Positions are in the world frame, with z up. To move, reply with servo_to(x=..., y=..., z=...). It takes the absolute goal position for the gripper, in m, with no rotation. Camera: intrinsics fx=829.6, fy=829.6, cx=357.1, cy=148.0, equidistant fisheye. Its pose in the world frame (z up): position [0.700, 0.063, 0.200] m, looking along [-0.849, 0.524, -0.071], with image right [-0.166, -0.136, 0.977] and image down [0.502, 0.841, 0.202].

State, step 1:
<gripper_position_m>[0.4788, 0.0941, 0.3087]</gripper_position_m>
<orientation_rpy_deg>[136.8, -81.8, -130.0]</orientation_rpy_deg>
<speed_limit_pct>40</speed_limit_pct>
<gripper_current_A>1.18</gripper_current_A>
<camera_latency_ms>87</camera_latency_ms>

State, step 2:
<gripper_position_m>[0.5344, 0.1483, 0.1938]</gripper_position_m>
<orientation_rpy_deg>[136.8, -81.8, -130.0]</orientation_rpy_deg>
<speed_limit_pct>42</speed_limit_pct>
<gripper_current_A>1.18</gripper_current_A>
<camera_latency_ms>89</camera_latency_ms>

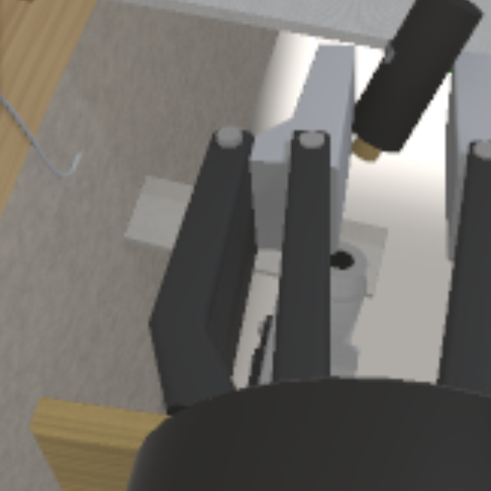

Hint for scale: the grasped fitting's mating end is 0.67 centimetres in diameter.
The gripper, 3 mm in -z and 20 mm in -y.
servo_to(x=0.5344, y=0.1283, z=0.1908)

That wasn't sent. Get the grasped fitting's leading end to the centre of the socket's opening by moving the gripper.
servo_to(x=0.5382, y=0.1766, z=0.1927)

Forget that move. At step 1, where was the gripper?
[0.4788, 0.0941, 0.3087]
